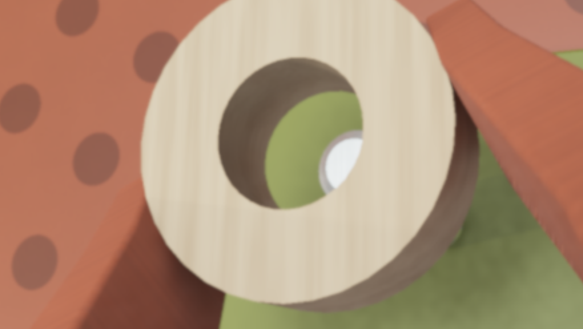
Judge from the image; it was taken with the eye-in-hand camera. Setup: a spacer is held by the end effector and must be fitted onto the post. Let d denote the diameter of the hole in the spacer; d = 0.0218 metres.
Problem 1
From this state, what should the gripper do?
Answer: It's lined up and straight, so push it straight on.
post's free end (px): (352, 165)
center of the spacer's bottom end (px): (330, 159)
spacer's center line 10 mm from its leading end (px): (306, 143)
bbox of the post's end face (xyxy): [326, 139, 378, 192]
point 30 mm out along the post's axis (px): (278, 115)
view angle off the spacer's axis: 24°
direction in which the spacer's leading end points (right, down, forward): [0.35, 0.26, 0.90]
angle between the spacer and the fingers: 43°
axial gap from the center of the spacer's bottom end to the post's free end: 0.0072 m
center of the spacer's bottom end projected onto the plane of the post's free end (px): (345, 169)
